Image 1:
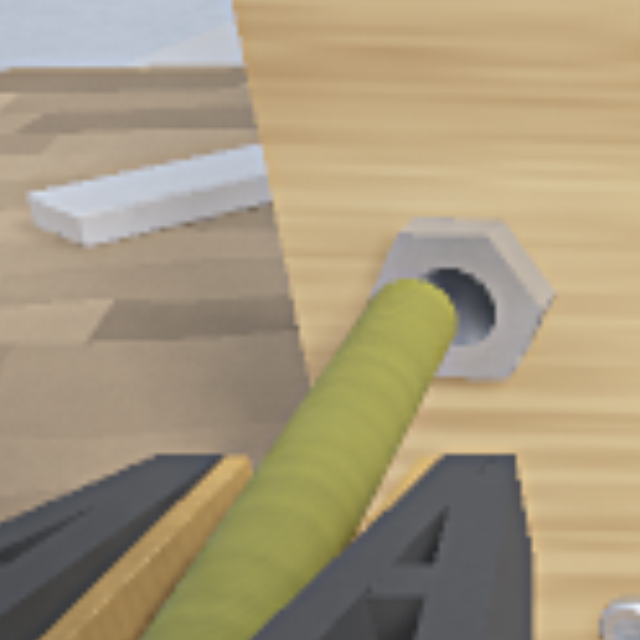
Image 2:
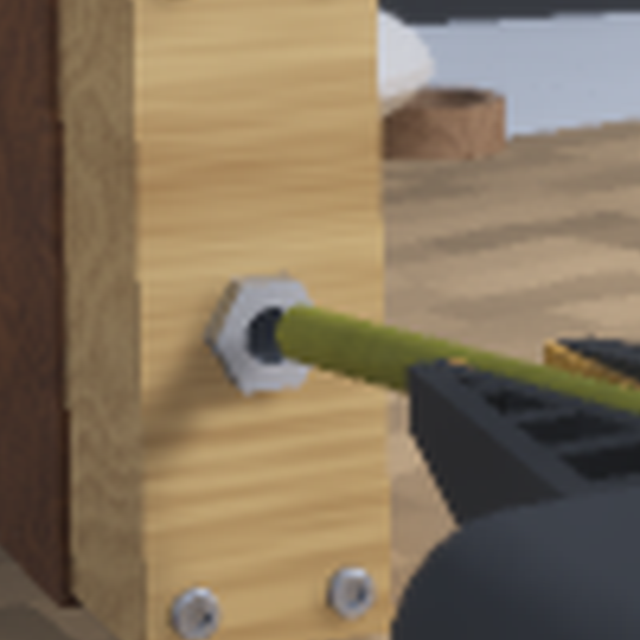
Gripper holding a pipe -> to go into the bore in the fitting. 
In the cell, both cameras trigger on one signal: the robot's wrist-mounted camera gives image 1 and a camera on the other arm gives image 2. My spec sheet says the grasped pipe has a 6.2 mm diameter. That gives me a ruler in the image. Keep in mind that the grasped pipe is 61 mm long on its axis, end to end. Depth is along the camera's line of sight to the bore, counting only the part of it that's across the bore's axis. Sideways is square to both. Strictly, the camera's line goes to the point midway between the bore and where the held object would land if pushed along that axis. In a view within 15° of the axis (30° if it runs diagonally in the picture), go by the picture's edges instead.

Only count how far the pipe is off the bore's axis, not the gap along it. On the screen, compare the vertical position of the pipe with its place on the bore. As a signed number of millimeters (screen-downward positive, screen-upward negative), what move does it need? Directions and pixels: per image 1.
+2.2 mm
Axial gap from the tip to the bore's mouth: 0.0083 m
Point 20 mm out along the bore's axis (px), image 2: (344, 378)
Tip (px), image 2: (300, 333)
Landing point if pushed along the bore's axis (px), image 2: (271, 316)
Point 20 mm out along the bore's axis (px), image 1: (359, 411)
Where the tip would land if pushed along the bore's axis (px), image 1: (449, 281)
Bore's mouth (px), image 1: (454, 307)
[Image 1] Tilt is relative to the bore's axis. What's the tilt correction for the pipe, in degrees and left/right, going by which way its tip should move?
9.6° right
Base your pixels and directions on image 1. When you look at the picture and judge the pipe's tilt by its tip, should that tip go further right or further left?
The tip should go further right.
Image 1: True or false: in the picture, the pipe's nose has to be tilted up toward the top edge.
True
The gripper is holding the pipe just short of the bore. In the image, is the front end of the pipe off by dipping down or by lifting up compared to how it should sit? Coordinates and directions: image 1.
down
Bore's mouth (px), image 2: (272, 336)
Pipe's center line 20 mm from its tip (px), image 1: (355, 417)
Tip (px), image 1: (413, 319)
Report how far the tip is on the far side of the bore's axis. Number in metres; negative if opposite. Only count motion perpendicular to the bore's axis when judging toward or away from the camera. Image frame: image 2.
-0.0012
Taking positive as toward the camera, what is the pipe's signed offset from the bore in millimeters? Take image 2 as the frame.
+1.2 mm
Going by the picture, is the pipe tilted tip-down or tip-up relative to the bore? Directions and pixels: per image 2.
tip-down
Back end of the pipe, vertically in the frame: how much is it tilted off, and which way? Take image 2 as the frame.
7.7°, up
